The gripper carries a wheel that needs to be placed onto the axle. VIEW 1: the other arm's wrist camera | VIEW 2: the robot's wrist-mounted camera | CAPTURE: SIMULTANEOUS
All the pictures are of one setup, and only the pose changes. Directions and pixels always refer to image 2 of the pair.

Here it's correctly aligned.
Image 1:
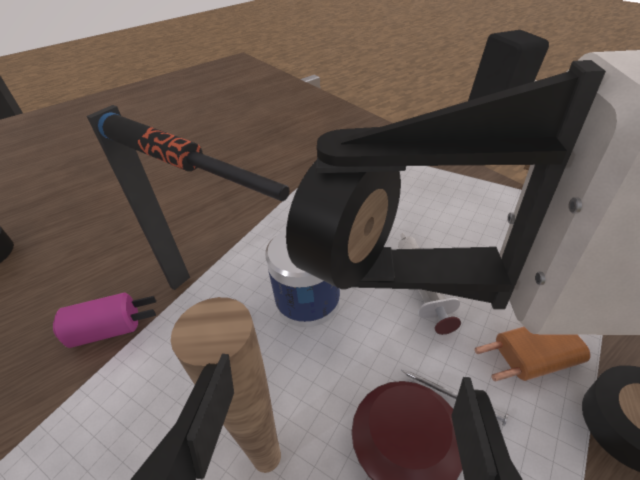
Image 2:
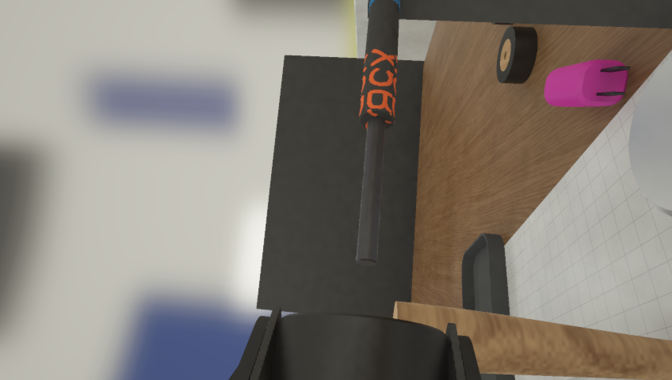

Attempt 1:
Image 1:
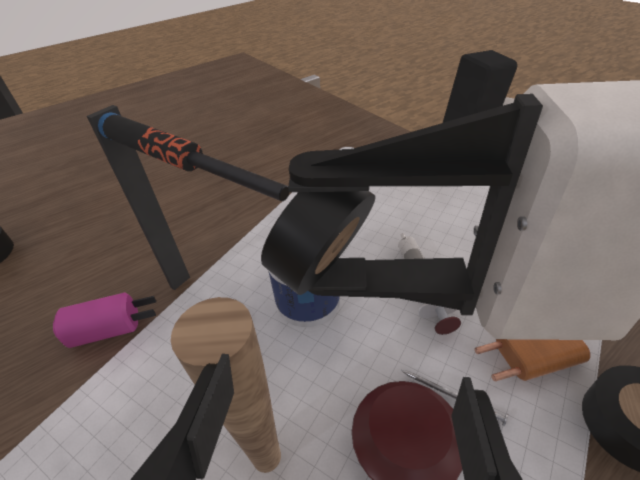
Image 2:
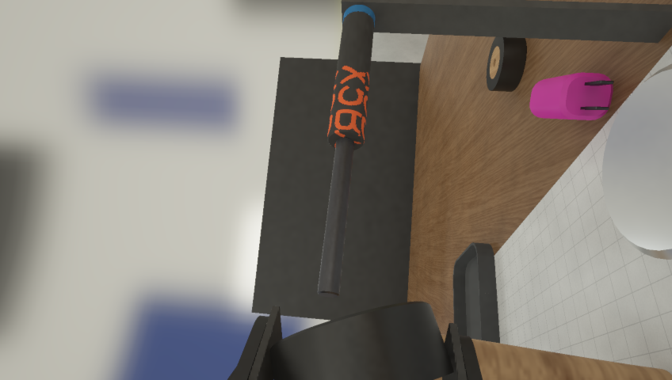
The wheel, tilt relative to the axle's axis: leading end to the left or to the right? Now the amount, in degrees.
Left, 21 deg

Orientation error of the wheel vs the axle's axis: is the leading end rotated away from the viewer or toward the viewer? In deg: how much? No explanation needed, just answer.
Away, 1 deg

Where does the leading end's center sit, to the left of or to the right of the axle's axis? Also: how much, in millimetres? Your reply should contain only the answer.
Right, 8 mm

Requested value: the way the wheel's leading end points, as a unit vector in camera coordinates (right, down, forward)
[-0.26, -0.86, 0.44]
